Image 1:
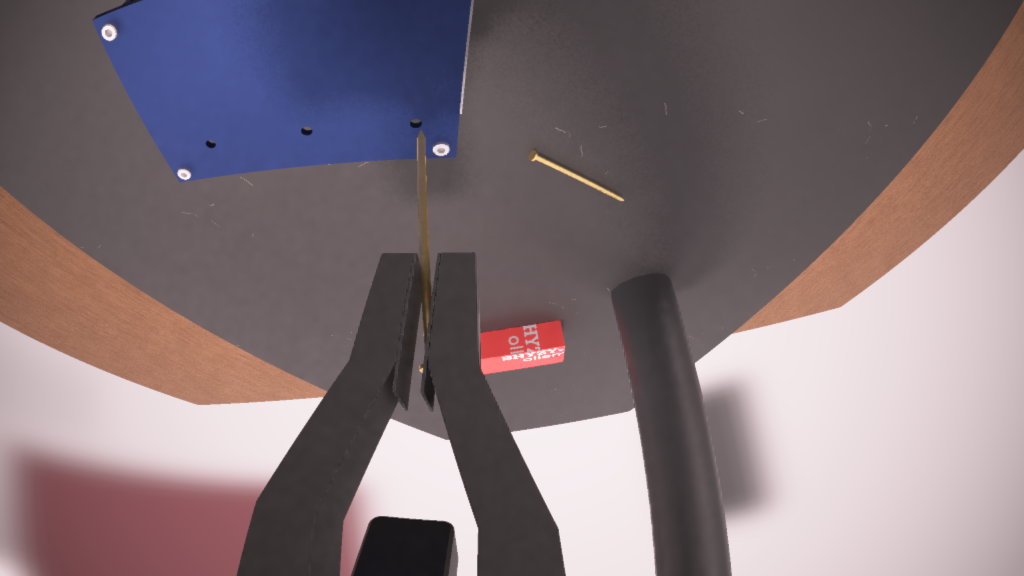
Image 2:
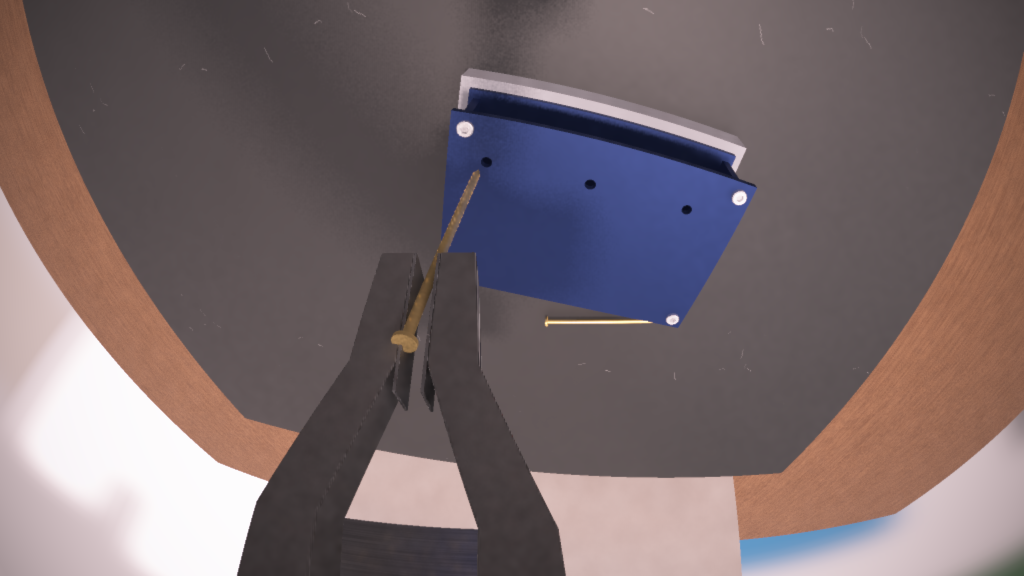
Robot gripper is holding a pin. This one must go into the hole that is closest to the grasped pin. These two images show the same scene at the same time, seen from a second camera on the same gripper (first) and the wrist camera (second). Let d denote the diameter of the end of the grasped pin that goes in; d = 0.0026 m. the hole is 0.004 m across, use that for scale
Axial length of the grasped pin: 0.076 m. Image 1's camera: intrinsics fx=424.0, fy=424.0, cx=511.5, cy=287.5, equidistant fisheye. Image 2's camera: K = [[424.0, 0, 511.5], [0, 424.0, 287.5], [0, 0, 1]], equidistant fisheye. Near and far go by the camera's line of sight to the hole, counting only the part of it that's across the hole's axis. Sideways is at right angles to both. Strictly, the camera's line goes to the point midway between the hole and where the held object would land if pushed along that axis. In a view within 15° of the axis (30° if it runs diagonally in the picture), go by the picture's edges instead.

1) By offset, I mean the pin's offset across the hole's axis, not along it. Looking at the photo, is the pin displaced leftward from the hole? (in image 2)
Yes
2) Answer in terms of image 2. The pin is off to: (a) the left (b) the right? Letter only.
a
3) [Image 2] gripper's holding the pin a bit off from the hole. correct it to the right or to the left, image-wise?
to the right
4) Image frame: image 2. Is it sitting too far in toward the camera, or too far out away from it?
Too far out away from it
